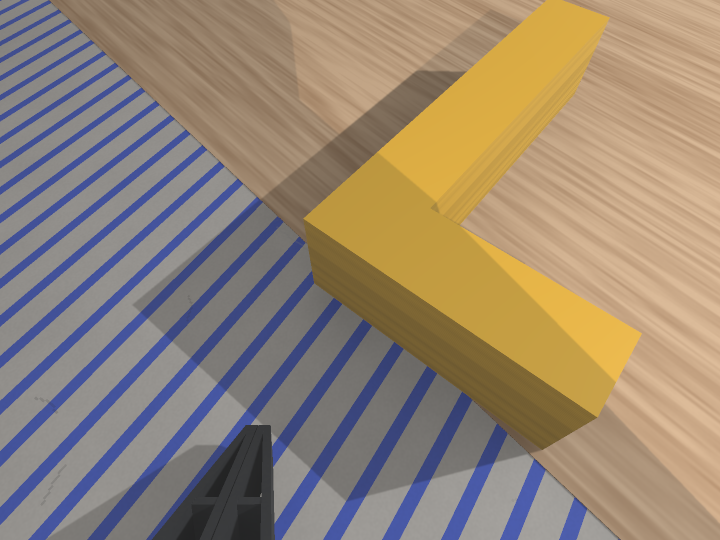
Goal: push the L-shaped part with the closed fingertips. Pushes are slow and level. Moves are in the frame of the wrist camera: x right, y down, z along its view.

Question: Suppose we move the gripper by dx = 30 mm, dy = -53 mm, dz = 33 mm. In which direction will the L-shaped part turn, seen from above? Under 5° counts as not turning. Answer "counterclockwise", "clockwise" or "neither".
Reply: clockwise

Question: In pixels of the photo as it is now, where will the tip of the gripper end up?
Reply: [379, 234]

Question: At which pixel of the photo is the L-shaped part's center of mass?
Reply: [475, 185]

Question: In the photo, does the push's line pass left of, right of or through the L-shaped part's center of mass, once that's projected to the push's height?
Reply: Left of it

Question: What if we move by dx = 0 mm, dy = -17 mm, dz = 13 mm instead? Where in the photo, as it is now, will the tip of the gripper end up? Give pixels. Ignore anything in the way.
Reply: [270, 361]
